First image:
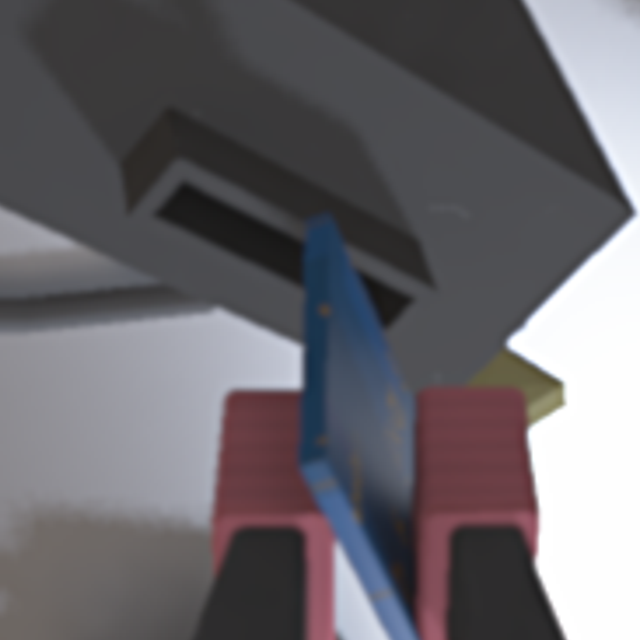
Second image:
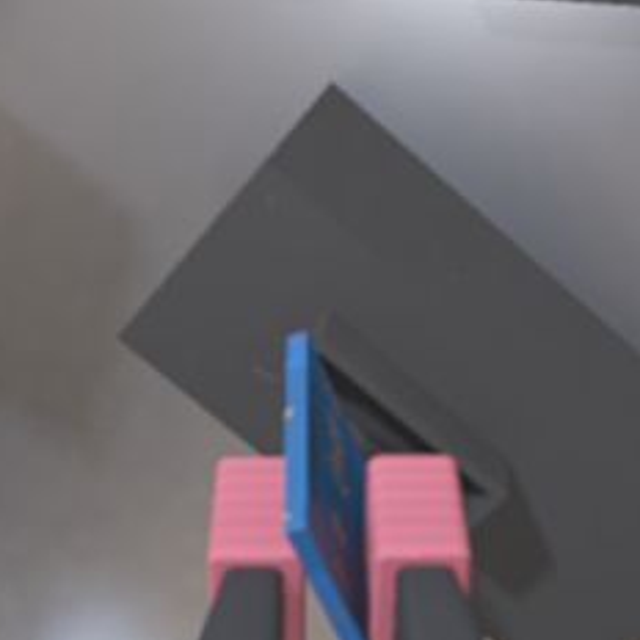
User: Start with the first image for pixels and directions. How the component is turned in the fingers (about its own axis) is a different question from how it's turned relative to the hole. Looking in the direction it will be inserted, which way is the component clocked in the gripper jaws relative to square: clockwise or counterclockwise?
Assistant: Counterclockwise

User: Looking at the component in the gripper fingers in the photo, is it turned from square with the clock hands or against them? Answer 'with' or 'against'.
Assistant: against

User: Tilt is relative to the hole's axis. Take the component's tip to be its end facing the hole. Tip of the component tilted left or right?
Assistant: Right

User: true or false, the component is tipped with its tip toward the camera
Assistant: false

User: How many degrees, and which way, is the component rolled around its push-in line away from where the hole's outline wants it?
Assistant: 31° clockwise.

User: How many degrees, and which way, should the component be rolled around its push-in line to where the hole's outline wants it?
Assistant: 31° counterclockwise.

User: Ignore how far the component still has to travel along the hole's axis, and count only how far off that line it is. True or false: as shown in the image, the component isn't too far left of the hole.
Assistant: True

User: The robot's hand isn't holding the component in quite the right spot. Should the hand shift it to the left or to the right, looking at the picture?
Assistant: It should shift it to the left.

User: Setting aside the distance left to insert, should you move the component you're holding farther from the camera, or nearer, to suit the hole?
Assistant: Nearer

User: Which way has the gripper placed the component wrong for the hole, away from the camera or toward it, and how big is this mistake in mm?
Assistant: Away from the camera, 5 mm.

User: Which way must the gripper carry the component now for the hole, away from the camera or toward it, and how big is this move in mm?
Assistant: Toward the camera, 5 mm.
